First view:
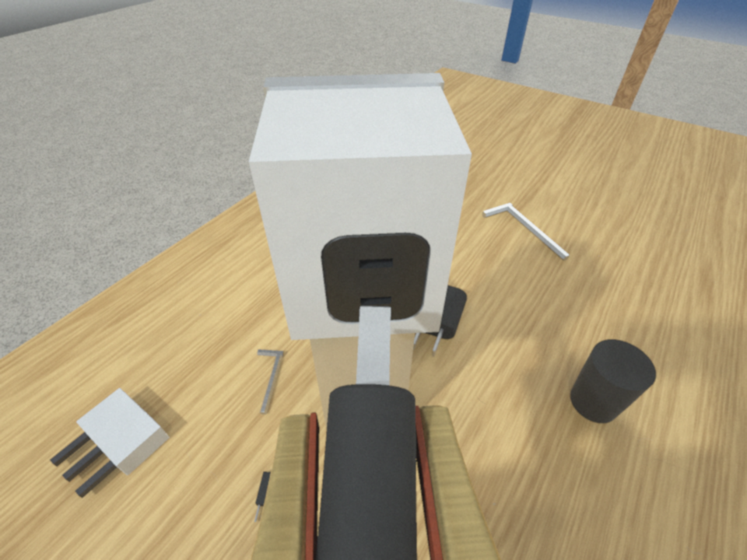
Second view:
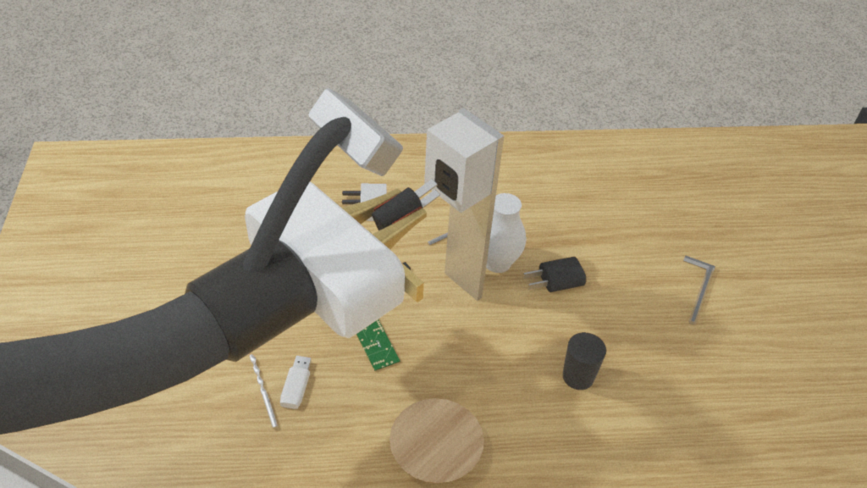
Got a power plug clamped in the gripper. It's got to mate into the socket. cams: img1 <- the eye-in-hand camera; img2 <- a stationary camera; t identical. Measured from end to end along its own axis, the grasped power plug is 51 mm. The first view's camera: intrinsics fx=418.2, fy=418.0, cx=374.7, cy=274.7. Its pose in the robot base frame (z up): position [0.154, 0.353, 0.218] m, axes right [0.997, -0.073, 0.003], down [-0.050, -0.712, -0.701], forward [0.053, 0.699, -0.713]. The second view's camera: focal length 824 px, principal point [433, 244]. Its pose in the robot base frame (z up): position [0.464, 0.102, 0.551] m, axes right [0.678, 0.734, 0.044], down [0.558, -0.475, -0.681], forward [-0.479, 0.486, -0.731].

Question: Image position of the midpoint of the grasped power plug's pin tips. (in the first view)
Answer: [375, 318]
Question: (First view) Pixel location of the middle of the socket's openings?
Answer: [375, 283]
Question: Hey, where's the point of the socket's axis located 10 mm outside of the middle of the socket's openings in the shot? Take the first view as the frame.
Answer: [379, 316]
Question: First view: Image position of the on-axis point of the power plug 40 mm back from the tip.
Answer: [367, 527]
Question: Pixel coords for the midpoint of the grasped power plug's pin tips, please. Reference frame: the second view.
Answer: [436, 187]
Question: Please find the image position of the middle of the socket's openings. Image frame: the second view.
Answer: [446, 180]
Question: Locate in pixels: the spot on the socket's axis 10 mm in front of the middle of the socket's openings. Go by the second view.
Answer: [436, 186]
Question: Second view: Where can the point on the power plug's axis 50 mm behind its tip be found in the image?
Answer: [381, 227]
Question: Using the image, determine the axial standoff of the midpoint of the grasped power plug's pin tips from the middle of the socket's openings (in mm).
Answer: 9 mm
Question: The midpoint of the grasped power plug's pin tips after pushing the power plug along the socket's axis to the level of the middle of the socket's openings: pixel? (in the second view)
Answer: [445, 181]
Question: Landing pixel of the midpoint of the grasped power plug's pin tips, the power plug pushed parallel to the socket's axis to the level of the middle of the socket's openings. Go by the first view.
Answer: [372, 289]
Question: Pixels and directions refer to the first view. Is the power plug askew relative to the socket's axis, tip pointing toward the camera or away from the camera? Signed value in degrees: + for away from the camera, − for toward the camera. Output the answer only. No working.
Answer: -16
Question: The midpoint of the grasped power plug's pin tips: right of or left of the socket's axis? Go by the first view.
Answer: Left
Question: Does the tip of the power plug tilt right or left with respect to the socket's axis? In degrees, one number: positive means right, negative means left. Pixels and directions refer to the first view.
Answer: 7
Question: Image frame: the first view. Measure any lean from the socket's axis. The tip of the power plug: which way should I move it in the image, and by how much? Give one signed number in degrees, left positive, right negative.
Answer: 7°
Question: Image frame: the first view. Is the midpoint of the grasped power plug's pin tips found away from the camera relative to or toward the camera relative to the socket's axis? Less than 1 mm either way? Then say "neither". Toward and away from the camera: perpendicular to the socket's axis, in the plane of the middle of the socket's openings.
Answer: Away
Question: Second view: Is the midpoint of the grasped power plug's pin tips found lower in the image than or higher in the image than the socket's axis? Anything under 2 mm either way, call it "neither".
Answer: neither
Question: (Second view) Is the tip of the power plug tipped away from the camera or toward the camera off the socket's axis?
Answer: Toward
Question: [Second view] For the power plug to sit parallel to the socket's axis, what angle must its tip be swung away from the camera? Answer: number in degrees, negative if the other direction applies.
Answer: 17
